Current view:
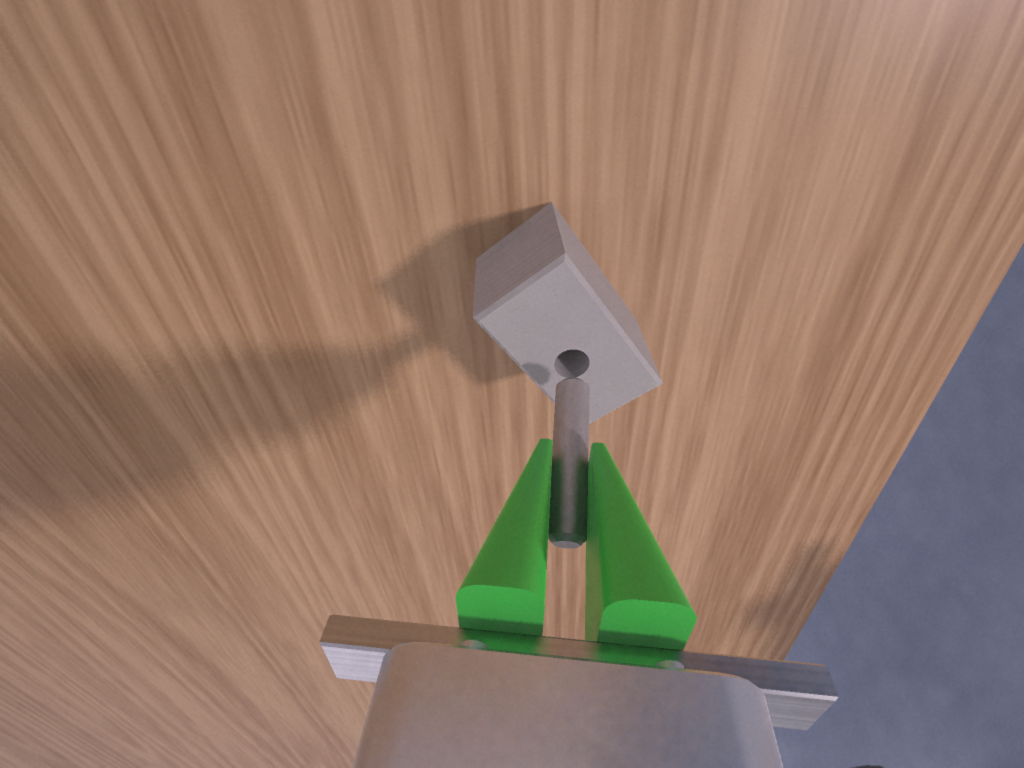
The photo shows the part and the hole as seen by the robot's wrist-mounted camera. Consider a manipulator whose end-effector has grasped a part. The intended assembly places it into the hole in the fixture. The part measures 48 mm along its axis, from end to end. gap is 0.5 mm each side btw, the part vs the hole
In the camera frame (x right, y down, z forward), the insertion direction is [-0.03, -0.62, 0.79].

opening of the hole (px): (571, 364)
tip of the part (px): (572, 383)
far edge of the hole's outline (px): (574, 377)
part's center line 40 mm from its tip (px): (567, 513)
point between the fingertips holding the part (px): (570, 460)
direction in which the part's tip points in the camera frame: [0.10, -0.85, 0.52]
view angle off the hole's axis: 37°
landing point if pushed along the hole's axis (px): (569, 363)
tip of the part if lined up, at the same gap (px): (575, 383)

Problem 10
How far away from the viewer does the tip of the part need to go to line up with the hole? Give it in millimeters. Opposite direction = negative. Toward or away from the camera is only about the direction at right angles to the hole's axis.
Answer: 0

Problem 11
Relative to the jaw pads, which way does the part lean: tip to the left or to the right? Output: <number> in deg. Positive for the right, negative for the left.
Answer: 0

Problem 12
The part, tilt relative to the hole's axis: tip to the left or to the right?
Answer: right

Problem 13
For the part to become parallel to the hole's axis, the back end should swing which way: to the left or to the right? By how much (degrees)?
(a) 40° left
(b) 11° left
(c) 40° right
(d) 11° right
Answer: d

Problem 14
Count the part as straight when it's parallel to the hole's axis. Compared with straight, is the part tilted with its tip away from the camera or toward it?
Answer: It's tilted with its tip toward the camera.

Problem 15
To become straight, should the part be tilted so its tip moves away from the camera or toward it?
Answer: It should be tilted so its tip moves away from the camera.
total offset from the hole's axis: 1 mm
